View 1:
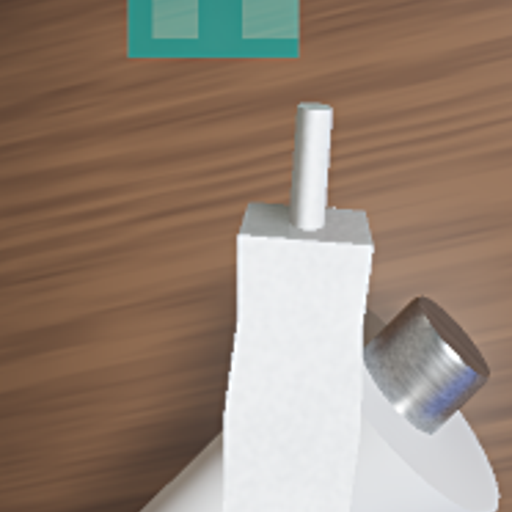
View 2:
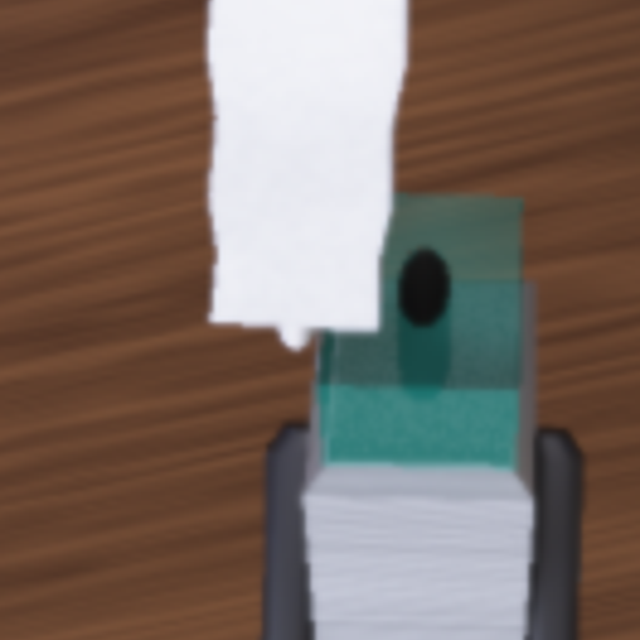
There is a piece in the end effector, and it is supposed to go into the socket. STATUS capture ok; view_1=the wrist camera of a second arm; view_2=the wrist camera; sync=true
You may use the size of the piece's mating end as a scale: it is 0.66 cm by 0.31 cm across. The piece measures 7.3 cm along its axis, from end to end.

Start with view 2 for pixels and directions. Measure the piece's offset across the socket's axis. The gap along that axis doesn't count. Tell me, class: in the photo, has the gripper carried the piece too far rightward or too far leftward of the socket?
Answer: It has carried it too far leftward.
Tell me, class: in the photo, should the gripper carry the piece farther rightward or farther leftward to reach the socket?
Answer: It should carry it farther rightward.
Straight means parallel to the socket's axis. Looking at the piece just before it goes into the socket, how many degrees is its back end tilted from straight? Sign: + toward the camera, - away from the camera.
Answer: +3°
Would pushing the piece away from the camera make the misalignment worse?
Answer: No
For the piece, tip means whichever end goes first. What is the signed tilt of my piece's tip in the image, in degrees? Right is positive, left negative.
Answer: -4°
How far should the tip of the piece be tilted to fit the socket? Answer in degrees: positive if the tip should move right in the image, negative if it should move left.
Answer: +4°
